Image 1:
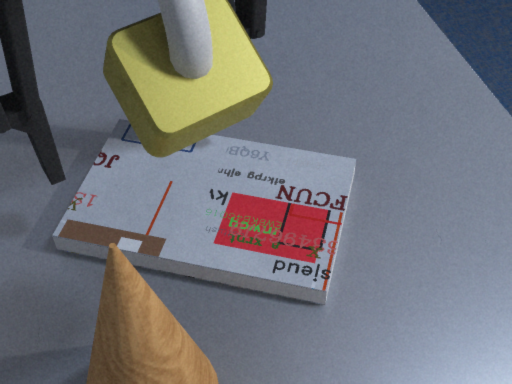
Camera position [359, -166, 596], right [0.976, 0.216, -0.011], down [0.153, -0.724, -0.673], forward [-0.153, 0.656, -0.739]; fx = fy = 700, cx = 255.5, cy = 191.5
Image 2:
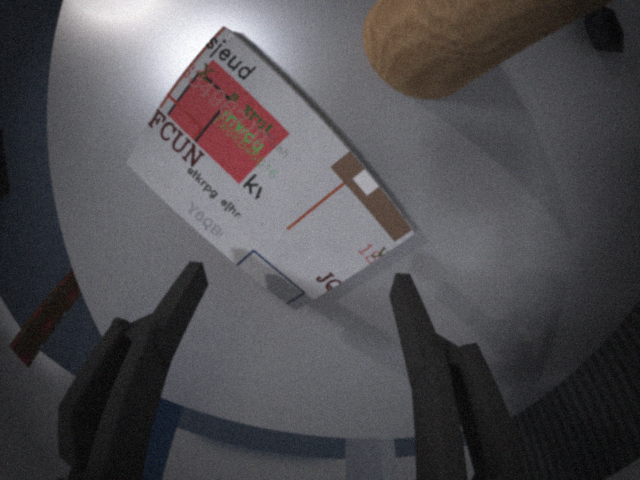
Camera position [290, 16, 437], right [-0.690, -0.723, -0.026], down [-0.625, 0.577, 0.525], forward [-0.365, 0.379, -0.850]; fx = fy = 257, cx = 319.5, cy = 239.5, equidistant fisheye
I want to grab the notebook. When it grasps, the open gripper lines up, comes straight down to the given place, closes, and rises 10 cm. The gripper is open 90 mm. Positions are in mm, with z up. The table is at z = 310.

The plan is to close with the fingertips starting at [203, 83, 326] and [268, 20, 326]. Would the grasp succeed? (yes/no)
no
